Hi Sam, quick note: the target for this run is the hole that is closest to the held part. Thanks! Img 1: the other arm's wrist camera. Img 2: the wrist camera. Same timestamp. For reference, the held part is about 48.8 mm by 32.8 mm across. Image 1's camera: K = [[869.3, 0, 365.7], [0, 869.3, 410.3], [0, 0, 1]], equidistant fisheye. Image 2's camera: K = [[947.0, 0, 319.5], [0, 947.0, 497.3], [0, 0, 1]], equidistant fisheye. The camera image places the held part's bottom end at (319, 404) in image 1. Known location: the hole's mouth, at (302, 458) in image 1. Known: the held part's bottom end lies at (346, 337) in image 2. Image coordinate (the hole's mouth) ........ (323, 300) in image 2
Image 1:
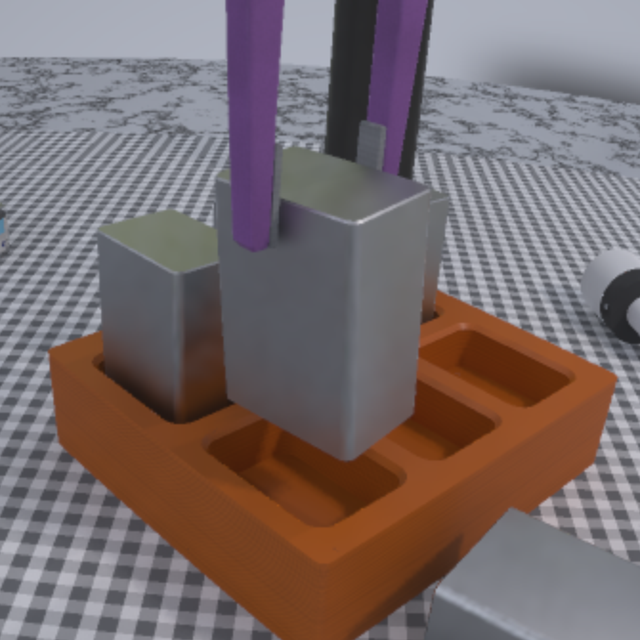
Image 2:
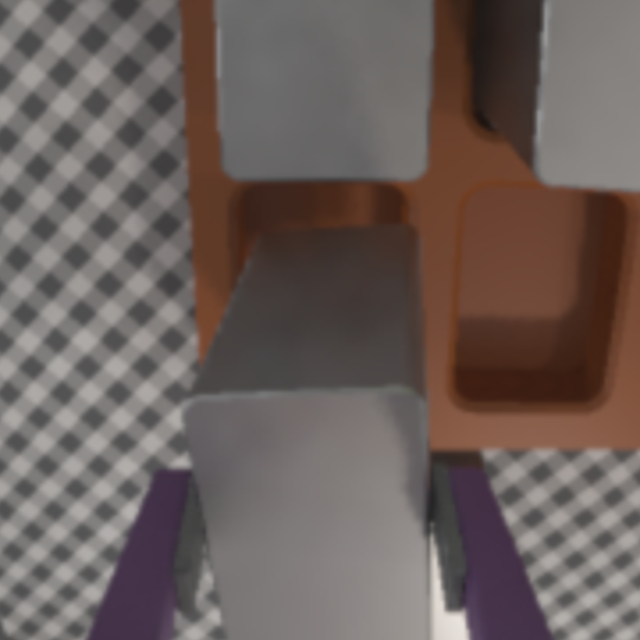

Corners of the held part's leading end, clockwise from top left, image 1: (225, 397), (295, 354), (415, 412), (347, 463)
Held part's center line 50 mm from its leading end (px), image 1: (320, 252)
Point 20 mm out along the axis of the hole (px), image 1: (305, 403)
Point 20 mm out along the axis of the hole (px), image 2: (323, 337)
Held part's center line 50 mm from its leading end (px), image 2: (327, 465)
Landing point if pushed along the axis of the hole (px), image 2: (344, 304)
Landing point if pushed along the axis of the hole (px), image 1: (315, 454)
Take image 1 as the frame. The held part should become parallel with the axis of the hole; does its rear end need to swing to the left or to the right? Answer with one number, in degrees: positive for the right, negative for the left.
3
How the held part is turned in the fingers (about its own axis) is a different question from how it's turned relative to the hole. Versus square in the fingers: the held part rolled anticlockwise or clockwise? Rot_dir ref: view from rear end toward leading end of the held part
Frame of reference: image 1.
Anticlockwise
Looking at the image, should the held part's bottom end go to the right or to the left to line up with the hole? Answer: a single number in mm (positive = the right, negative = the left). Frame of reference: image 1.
-3.9
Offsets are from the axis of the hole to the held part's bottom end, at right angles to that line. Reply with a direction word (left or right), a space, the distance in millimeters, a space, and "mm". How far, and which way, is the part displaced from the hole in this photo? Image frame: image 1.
right 3.9 mm
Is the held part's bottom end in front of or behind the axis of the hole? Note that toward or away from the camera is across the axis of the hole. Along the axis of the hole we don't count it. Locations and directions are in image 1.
Behind
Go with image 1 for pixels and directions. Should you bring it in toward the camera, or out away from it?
In toward the camera
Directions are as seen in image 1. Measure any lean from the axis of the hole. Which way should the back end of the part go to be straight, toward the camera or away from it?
Away from the camera, by 4°.
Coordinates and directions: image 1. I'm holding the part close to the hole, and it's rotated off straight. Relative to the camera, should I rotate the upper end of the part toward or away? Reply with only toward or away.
away
